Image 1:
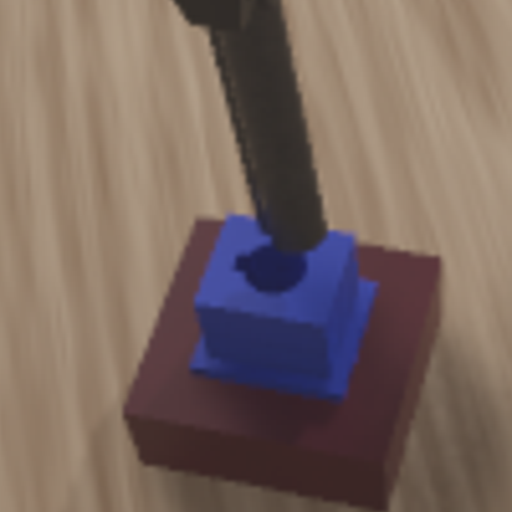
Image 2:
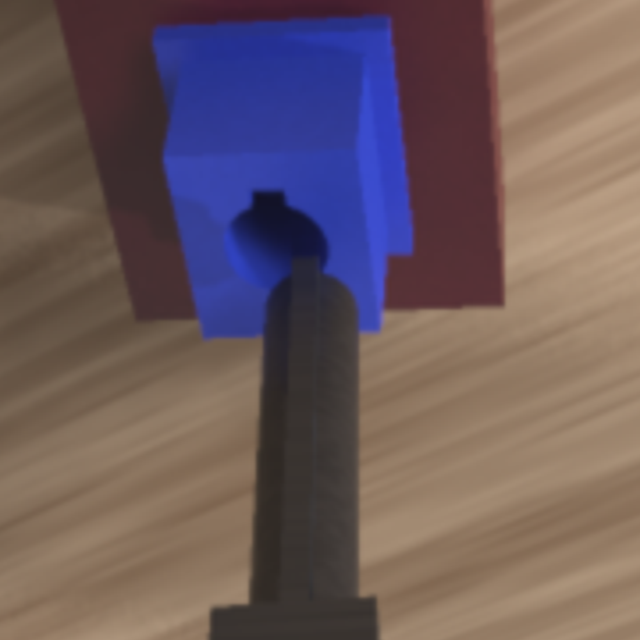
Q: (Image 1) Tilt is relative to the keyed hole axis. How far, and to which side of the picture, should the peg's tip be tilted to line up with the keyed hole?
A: 4° to the left
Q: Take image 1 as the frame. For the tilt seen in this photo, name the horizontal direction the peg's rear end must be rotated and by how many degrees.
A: Right, 4°
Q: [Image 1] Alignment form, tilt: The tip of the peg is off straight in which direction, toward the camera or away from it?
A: The tip is off straight by 6° toward the camera.
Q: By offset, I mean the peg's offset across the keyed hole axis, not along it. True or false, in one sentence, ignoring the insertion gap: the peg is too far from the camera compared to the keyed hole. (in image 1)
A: True, it is too far from the camera.
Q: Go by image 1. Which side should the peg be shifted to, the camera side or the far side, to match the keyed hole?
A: The camera side, 1.5 mm.
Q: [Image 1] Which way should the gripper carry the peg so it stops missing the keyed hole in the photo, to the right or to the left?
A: It should carry it to the left.
